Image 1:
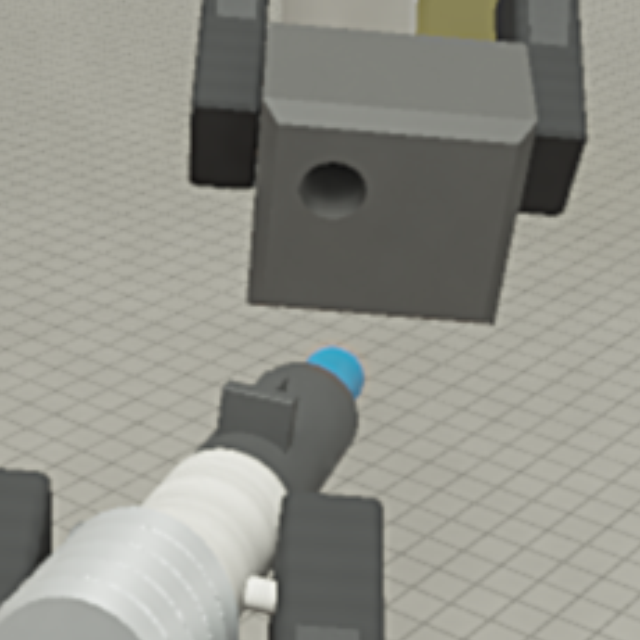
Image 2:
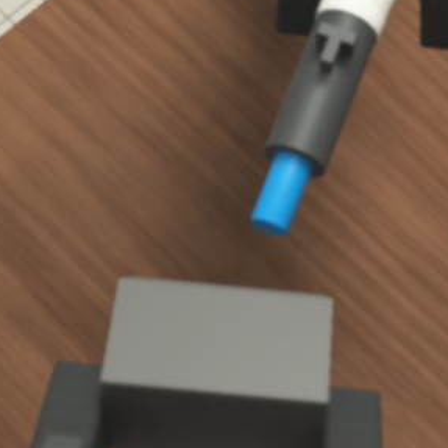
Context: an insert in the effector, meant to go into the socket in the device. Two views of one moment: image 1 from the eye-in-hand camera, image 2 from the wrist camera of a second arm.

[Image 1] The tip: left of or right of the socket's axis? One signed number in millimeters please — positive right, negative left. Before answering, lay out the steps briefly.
Tip at [334, 376], socket at [332, 190]
Gap along the axis ≈ 21.8 mm
Pushed straight in, it lands at [336, 244]
Its miss has a component of 4.1 px right
Scale that way ≈ 9.44 px/mm
Offset = 4.1 / 9.44 = 0.4 mm
So: 0.4

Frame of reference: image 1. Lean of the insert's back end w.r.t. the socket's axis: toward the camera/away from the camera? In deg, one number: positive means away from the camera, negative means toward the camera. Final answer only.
-22

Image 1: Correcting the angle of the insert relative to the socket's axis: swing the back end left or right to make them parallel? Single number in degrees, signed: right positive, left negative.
14

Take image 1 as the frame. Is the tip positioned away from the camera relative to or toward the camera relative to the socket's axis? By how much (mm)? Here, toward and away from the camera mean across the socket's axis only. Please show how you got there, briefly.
Image 1: tip at [334, 376], socket at [332, 190]
Image 2: tip at [268, 227], socket at [268, 320]
Let g be the gap along the axis, d the offset away from image 1's camera, and s the offset to the right in image 1
s ≈ 0.4 mm
In image 1 it looks 18.0 mm out along the axis: 0.56 g + 0.83 d = 18.0
In image 2 it looks 14.5 mm out along the axis: 0.84 g - 0.54 d + 0.06 s = 14.5
Solving: g = 21.7 mm, d = 7.0 mm
So: Away, 7.0 mm
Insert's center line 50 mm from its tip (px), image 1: [168, 588]
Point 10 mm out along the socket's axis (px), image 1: [332, 247]
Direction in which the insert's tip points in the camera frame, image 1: [0.27, -0.34, 0.90]
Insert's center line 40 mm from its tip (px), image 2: [355, 8]
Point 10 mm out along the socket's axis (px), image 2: [272, 263]
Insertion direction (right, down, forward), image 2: [-0.07, 0.87, -0.49]
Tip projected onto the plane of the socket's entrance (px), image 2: [257, 345]

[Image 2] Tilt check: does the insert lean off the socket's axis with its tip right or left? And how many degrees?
Left, 16°

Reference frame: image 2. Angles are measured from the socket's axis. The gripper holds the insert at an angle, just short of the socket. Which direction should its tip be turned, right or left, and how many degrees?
Right, 16 degrees
